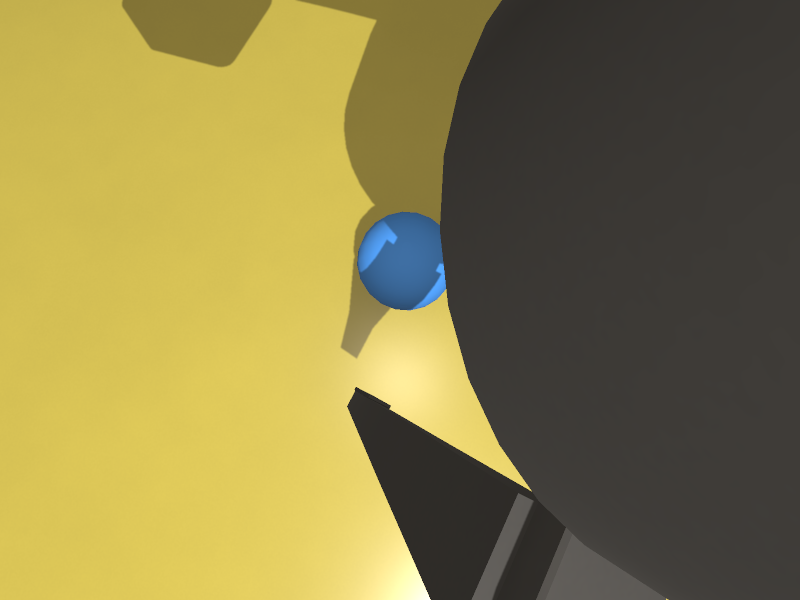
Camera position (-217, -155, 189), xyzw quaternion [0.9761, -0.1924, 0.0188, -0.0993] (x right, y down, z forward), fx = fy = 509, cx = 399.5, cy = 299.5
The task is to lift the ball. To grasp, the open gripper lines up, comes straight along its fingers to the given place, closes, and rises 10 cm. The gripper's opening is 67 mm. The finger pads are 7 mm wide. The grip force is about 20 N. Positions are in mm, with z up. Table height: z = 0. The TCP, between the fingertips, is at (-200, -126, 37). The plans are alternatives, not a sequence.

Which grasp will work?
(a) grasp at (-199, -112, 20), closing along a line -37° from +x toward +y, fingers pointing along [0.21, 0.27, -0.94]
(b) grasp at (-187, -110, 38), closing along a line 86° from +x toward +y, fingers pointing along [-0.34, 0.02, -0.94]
(a)

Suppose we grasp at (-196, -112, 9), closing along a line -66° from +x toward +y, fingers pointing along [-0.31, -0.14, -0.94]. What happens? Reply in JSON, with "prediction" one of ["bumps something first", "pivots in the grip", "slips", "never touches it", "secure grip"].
{"prediction": "secure grip"}

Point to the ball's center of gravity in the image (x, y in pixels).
(406, 261)

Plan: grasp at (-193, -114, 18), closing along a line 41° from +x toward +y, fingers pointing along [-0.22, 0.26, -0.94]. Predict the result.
It's held firmly, and lifts cleanly.
